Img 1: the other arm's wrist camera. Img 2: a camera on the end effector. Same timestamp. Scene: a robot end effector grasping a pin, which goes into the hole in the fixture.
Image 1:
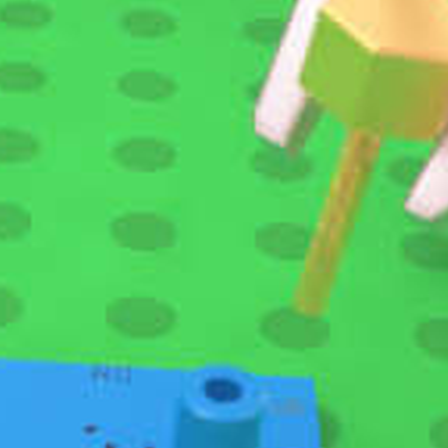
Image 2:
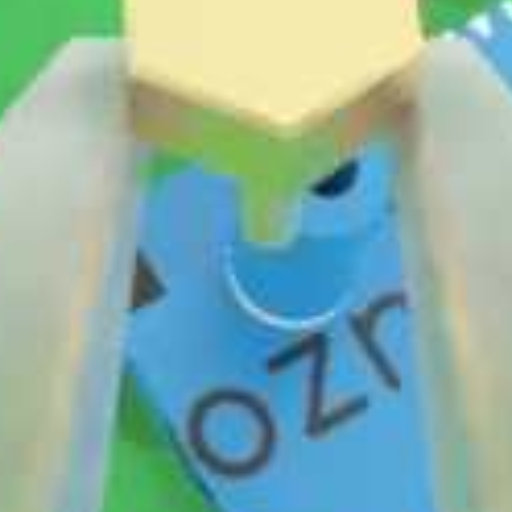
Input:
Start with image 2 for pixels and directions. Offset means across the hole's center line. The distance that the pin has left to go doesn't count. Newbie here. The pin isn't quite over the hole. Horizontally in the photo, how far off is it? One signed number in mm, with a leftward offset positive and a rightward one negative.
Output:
+2.5 mm

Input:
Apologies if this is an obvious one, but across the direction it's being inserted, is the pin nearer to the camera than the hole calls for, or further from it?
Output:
nearer

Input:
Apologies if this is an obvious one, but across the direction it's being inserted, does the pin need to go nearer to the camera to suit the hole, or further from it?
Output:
further

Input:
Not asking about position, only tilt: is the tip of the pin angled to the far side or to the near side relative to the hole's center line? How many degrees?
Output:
far side, 5°

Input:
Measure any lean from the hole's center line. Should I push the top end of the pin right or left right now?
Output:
Right

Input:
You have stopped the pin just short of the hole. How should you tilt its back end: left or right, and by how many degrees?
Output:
Right, 6°
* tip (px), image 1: (308, 306)
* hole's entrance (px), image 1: (222, 390)
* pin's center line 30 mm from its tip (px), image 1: (382, 85)
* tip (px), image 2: (270, 223)
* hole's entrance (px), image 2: (327, 167)
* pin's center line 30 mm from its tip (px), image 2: (271, 43)
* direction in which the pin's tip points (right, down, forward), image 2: [0.00, 0.37, 0.93]
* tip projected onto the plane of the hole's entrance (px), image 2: (254, 273)
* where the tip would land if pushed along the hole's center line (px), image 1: (298, 371)
